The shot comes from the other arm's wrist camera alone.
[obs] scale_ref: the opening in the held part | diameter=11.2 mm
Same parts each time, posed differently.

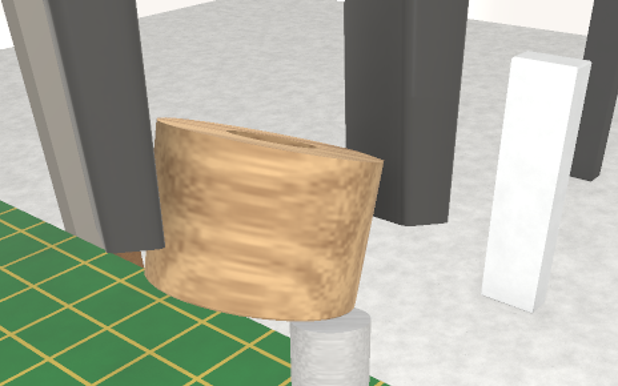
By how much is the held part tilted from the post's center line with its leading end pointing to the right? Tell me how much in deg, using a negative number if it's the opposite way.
-10
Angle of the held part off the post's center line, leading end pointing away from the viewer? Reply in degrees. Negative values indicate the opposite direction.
-3
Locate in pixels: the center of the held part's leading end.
[251, 287]
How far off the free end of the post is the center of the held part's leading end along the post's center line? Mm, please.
3.0 mm

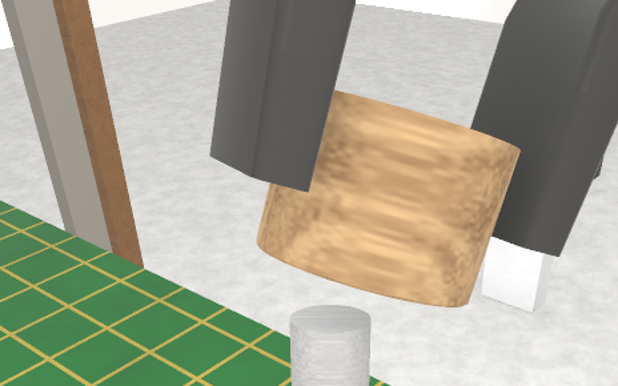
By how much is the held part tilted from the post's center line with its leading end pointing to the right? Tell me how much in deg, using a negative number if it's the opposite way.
-15
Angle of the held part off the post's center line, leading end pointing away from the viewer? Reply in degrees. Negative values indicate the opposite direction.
-8
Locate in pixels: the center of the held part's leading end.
[362, 271]
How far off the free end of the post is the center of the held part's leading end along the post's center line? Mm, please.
6.0 mm

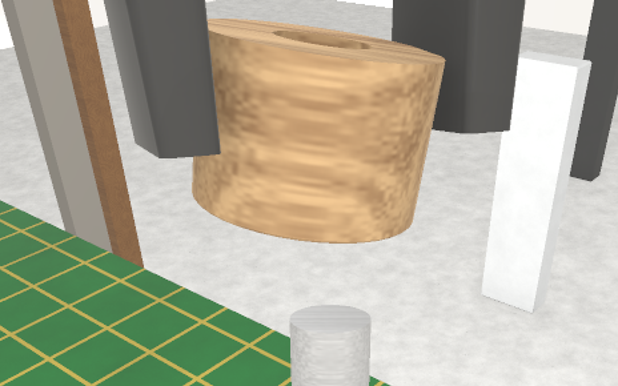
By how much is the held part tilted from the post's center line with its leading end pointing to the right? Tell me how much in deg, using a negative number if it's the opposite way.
-8
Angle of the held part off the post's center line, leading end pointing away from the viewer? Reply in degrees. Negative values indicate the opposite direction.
6
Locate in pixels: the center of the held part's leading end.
[303, 203]
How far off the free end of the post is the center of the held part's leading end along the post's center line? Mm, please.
13.7 mm

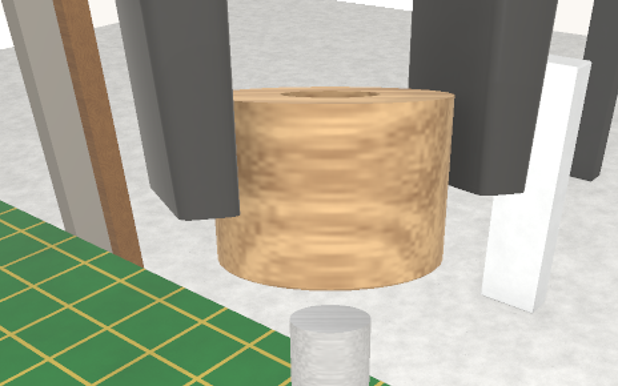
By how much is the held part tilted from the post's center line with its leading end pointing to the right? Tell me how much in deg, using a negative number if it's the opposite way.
0
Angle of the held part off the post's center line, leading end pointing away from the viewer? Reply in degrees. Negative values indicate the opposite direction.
0
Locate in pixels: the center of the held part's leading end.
[330, 256]
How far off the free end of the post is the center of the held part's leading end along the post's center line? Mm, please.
8.0 mm

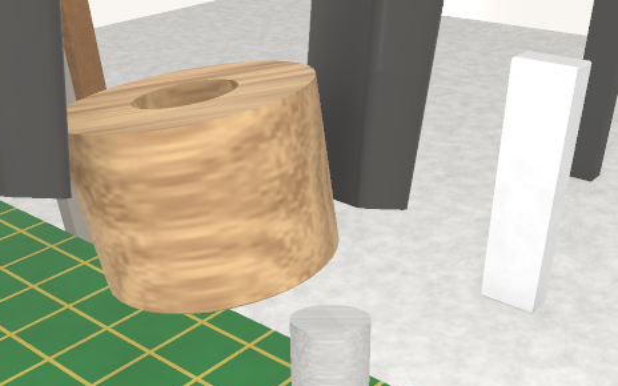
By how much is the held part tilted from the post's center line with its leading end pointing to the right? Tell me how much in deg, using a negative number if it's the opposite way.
8
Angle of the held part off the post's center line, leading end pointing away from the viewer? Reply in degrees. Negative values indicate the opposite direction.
8
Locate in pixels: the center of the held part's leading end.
[224, 257]
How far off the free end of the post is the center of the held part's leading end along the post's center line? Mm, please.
8.9 mm
